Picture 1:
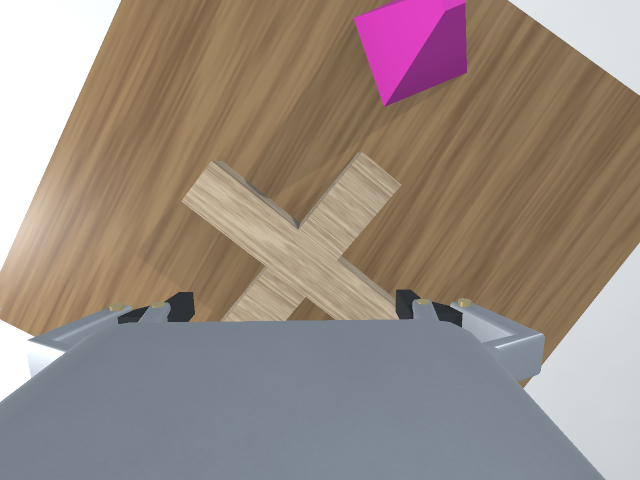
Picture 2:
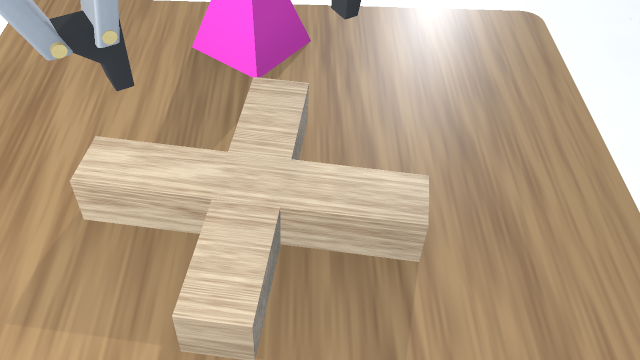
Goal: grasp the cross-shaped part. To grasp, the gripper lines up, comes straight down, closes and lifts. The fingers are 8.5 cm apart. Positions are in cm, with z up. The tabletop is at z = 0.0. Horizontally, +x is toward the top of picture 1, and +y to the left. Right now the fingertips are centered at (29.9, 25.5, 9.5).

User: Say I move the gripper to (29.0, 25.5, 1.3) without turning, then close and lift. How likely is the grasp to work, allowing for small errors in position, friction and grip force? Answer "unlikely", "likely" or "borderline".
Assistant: likely
